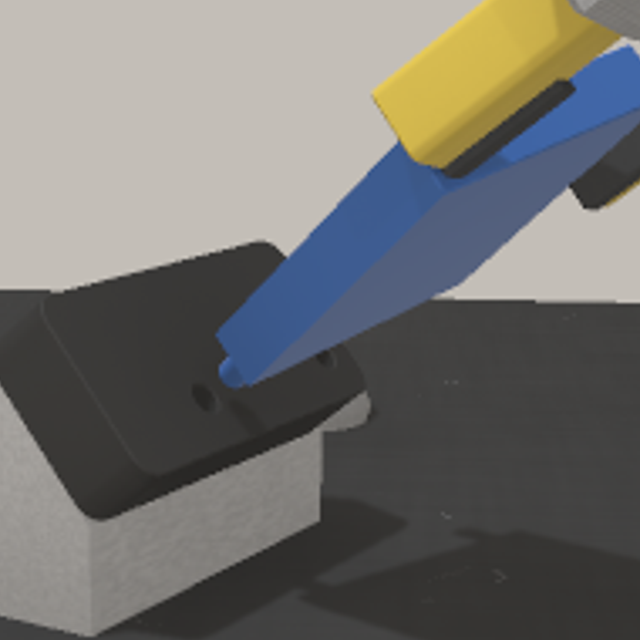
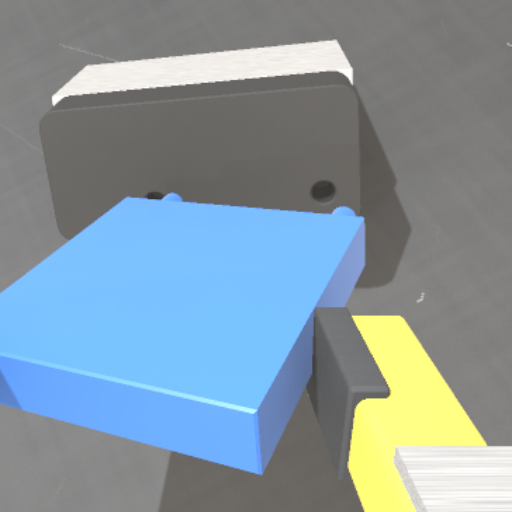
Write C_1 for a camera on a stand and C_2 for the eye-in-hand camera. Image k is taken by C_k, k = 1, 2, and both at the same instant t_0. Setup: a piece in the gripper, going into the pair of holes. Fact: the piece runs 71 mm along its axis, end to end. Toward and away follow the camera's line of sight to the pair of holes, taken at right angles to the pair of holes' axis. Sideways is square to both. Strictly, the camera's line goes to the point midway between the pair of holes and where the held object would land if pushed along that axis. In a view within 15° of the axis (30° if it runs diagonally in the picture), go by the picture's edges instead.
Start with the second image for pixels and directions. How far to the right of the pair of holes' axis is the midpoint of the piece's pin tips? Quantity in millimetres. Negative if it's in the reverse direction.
4.1

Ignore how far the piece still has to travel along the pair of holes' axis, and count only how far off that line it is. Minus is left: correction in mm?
-4.1 mm

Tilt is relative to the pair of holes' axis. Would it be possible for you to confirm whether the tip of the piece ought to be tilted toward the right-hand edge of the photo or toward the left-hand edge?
It ought to be tilted toward the left-hand edge.

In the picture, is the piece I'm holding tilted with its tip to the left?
No

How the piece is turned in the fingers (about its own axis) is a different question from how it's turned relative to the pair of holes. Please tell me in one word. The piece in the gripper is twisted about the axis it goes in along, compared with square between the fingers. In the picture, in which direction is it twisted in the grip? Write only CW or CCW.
CCW

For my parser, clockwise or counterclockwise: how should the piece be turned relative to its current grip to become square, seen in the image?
clockwise

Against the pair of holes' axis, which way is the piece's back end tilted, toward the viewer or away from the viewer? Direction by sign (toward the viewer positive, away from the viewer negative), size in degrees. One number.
-3

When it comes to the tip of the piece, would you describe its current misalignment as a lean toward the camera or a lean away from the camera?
Toward

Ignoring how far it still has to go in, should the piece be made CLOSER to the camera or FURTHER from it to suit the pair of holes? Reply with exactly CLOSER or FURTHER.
FURTHER

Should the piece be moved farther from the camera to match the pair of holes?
Yes

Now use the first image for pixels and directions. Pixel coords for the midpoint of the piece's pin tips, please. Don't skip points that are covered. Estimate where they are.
(313, 336)

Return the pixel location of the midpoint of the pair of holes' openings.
(268, 375)

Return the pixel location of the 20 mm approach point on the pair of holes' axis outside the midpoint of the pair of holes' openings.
(346, 312)

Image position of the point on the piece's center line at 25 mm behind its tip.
(385, 267)

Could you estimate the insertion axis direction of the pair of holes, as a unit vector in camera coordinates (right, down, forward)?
[-0.65, 0.55, 0.52]

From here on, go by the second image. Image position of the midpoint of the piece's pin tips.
(254, 208)

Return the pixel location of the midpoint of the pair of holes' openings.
(237, 198)

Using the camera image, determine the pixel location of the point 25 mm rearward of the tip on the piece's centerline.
(211, 258)

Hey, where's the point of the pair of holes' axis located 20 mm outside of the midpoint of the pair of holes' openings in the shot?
(234, 233)

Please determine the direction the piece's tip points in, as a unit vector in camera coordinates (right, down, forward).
[0.47, -0.37, 0.80]

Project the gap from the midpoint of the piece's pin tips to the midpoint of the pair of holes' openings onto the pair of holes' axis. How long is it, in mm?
9.5 mm

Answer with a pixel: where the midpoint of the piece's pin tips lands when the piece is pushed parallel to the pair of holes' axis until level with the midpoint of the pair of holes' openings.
(255, 193)

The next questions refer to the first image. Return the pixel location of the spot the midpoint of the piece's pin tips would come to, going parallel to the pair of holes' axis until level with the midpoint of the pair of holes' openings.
(277, 365)

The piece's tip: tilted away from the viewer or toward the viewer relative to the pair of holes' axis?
away

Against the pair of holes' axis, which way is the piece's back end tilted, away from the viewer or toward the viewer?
toward

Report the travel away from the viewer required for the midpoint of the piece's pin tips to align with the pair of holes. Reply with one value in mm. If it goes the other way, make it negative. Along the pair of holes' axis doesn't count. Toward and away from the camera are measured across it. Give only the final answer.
-4.4

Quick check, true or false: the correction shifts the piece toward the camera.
True
